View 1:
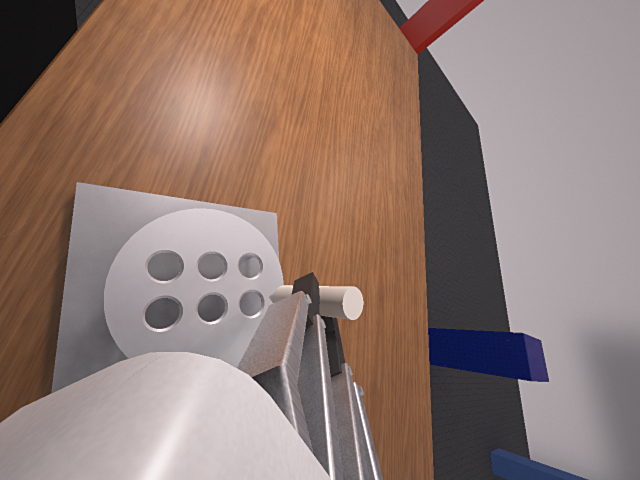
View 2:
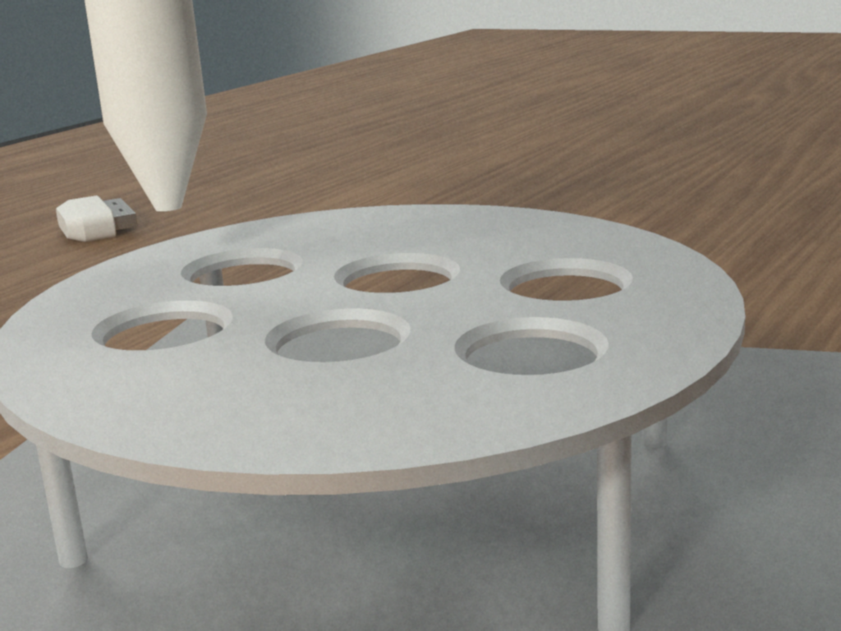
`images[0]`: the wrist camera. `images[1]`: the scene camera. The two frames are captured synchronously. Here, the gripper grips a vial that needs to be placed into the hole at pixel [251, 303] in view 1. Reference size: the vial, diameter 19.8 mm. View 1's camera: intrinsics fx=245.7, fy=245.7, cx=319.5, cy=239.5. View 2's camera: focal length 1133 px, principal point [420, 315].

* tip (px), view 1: [271, 296]
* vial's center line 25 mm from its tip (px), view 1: [288, 298]
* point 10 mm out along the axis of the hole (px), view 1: [257, 303]
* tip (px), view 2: [168, 208]
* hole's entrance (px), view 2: [242, 266]
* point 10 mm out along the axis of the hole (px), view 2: [236, 218]
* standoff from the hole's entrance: 12.9 mm
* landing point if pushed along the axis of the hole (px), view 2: [177, 270]
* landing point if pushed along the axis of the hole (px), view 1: [264, 297]

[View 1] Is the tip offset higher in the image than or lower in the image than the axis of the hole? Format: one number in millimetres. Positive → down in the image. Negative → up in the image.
-4.6

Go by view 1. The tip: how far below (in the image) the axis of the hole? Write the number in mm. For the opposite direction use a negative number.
-4.6

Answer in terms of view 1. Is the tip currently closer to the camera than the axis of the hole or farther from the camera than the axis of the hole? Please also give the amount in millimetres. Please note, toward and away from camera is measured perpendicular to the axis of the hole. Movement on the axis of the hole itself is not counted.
12.3 mm farther

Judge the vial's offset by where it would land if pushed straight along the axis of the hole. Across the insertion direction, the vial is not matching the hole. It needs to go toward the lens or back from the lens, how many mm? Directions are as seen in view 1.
Toward the lens, 12.3 mm.

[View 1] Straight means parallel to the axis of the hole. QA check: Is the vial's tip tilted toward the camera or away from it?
The tip is tilted 3.2° toward the camera.

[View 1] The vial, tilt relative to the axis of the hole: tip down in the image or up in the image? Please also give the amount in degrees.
4.8 deg up

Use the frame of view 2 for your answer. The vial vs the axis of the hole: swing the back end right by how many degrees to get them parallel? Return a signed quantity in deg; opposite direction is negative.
0.3

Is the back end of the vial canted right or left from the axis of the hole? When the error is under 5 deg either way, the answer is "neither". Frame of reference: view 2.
neither
